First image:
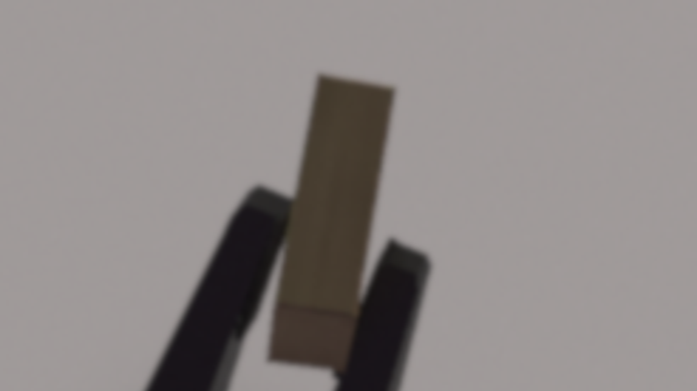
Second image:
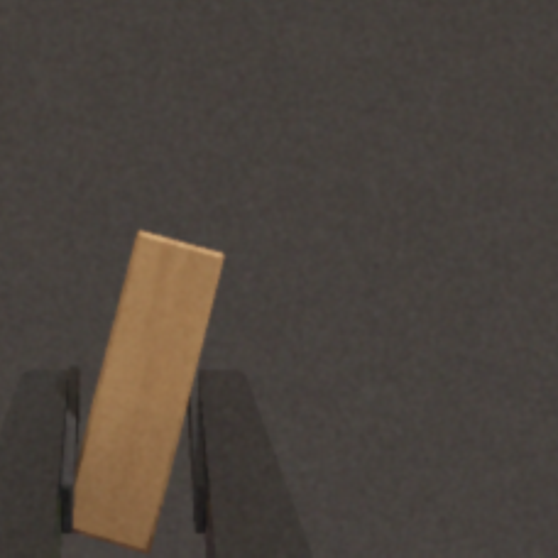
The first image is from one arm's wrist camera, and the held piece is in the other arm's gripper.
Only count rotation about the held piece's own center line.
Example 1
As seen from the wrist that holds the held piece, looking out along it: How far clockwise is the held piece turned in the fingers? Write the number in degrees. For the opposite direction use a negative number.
15

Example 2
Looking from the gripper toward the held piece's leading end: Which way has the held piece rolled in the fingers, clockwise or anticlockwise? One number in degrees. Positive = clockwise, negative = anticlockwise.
15
